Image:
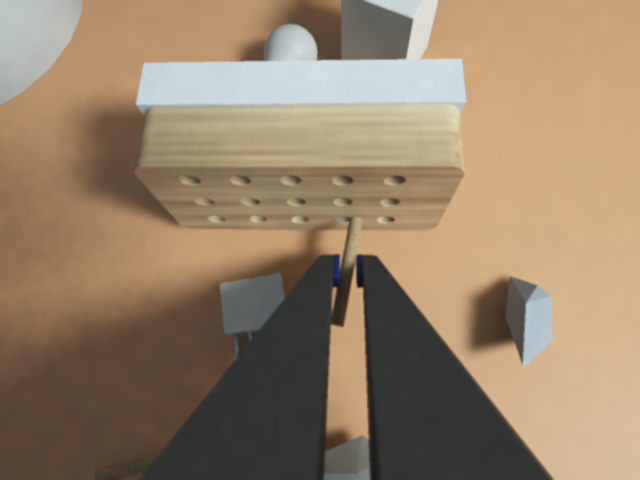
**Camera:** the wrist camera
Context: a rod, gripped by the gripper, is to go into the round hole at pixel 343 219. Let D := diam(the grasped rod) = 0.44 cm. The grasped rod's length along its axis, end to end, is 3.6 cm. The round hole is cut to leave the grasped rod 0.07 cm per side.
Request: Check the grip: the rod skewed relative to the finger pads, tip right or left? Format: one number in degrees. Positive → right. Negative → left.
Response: +10
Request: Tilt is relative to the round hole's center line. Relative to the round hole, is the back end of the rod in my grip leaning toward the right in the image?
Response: No
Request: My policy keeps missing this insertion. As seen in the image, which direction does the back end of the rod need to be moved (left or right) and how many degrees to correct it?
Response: Right, 10 degrees
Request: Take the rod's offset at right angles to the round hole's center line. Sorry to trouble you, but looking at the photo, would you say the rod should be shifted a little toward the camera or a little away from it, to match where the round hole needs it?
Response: away
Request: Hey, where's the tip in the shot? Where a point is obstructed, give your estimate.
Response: [356, 219]
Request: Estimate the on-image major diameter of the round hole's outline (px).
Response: 17 px
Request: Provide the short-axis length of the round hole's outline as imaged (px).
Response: 6 px
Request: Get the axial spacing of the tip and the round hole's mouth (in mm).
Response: 2.2 mm
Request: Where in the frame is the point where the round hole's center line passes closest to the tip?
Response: [342, 225]
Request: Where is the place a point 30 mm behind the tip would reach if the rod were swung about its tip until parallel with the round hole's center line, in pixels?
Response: [356, 308]
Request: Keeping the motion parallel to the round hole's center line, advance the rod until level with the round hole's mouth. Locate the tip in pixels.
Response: [356, 213]
